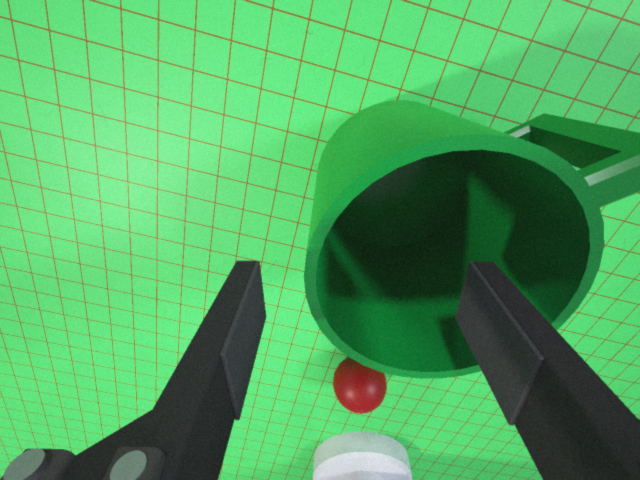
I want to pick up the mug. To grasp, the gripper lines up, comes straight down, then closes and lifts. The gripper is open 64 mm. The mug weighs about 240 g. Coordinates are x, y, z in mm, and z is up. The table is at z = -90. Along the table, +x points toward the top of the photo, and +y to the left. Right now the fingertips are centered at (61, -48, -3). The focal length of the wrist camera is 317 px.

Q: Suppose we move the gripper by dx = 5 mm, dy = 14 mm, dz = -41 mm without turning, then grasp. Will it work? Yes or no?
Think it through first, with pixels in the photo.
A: Open fingertips: (248, 222) and (396, 221)
Their height above the table: 45 mm
Way in: clear.
The fingers overlap it by 48 mm from their tips.
Width at the pads: 5 mm
Once gripped, the pads press on it about 5° from head-on.
Weight: about 240 g
Center of mass: (420, 204), 45 mm horizontally from the middle of where it's gripped
The pads can hold that.
Answer: Yes
